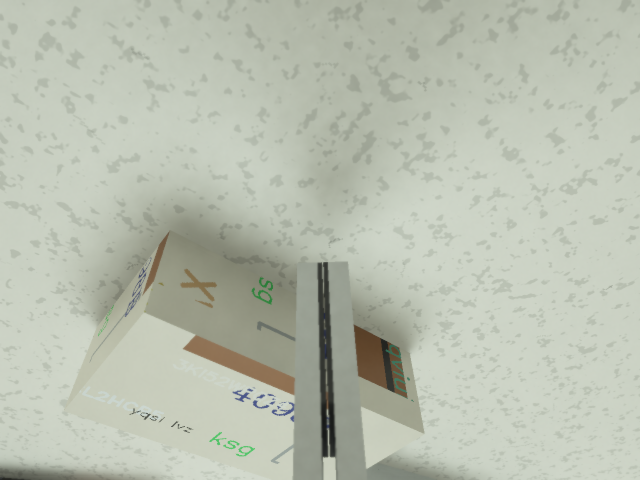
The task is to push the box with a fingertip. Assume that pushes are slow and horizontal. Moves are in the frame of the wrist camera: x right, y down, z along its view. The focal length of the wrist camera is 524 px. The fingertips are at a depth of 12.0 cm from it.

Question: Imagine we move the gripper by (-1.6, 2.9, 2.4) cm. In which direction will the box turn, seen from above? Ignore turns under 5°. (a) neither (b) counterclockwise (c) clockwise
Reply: a

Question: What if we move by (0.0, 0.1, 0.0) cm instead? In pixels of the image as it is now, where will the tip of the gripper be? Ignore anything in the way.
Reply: (323, 294)

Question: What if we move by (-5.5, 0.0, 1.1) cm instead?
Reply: (103, 287)

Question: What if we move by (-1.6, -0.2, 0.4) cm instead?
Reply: (255, 281)

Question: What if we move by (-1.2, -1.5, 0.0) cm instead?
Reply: (272, 226)
